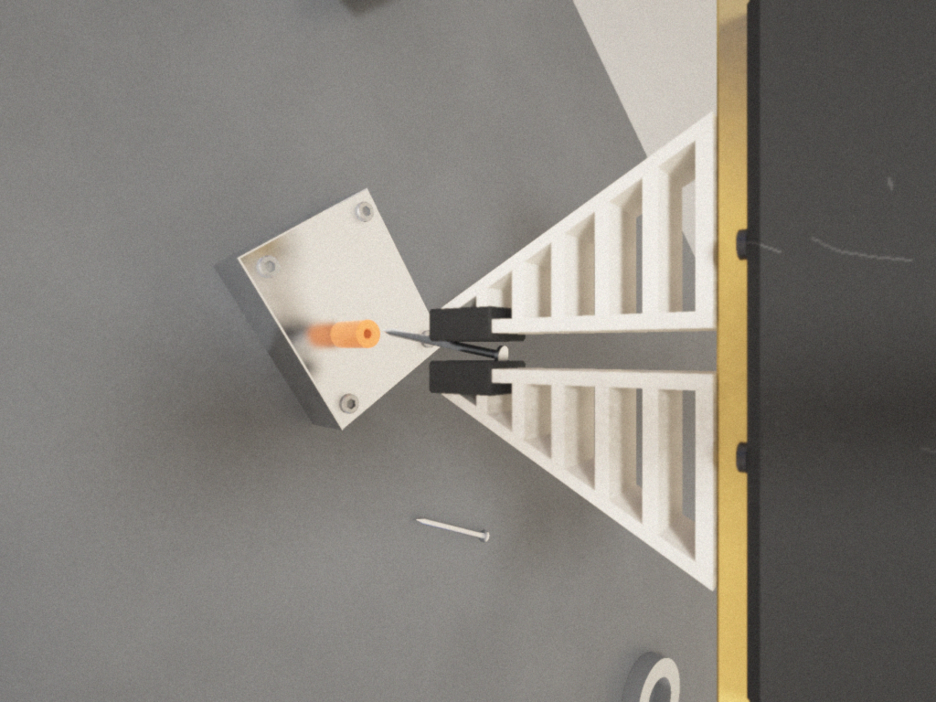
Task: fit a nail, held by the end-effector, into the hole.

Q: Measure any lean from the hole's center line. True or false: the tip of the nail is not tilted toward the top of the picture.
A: False
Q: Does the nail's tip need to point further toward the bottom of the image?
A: Yes
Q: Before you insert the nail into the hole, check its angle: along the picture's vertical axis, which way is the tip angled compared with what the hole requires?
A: Up
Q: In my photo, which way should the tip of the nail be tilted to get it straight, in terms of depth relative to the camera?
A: Away from the camera
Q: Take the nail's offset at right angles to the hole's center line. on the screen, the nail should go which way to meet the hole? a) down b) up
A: a
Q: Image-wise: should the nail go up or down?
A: Down
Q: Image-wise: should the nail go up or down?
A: Down
